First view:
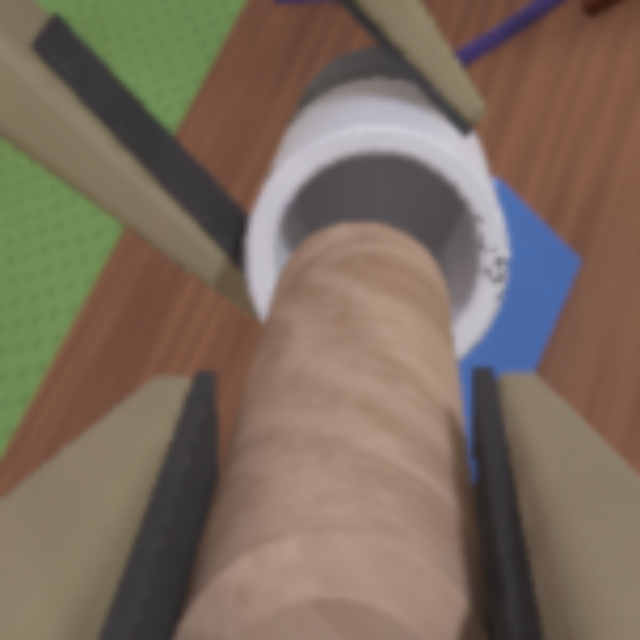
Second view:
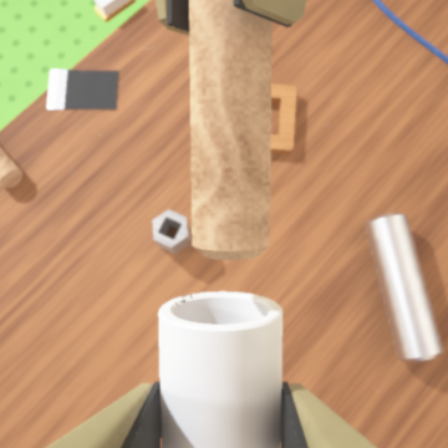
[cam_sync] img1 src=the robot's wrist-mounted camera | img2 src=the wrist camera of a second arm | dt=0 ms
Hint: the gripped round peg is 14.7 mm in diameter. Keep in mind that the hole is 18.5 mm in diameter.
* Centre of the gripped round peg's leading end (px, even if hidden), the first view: (360, 306)
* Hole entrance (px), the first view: (377, 258)
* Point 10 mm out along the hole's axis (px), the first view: (375, 286)
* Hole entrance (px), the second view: (221, 307)
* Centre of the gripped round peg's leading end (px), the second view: (231, 254)
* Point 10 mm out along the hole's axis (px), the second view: (220, 256)
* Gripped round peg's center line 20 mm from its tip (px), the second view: (230, 147)
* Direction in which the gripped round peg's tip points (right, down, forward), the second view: [0.00, 0.99, 0.12]
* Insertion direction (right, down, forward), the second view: [0.00, 0.99, 0.12]
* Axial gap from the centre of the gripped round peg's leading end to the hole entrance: 10.3 mm
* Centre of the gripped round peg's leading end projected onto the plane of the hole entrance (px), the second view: (231, 307)
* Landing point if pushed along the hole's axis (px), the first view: (362, 275)

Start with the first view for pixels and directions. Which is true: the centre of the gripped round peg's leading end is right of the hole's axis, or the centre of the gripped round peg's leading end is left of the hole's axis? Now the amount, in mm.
1.3 mm left

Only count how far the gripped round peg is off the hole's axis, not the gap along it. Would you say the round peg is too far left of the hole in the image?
Yes
